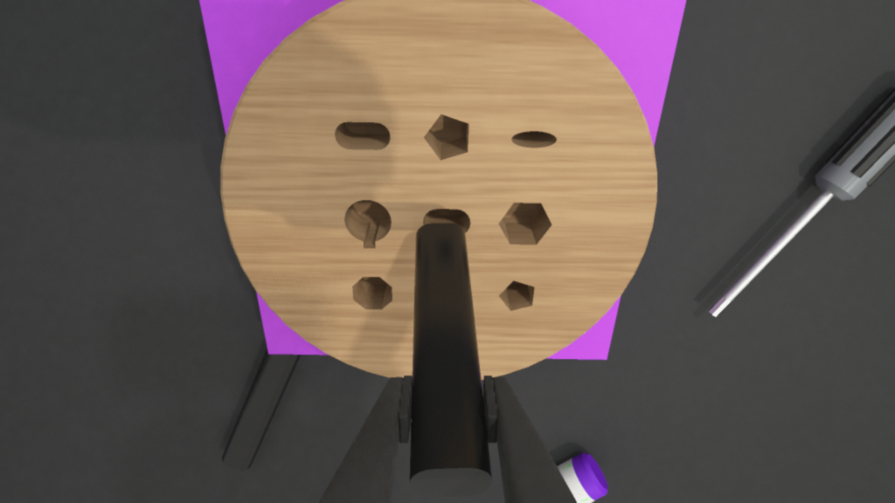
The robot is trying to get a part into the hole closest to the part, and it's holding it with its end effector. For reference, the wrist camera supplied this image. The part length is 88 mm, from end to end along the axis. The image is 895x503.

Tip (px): (440, 236)
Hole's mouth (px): (446, 222)
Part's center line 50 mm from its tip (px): (445, 344)
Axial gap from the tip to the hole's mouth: 12 mm
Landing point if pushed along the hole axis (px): (441, 221)
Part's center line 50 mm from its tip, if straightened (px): (437, 326)

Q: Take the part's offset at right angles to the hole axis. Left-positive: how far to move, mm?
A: -2 mm

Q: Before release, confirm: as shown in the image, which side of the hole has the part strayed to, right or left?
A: Left

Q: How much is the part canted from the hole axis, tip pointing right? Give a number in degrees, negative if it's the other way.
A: -2

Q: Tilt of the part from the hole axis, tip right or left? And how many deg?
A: Left, 2°

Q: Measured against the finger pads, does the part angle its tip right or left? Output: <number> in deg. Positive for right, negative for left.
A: -2

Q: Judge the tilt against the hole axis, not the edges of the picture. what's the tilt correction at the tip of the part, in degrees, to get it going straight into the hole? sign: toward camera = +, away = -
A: -7°

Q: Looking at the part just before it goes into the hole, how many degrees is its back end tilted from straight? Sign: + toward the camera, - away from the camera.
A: -7°
